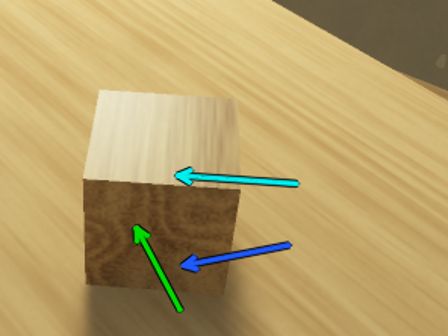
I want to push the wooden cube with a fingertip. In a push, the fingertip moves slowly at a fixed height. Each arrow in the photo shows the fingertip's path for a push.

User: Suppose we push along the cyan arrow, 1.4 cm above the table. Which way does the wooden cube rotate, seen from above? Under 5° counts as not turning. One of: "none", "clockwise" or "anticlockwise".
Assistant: anticlockwise
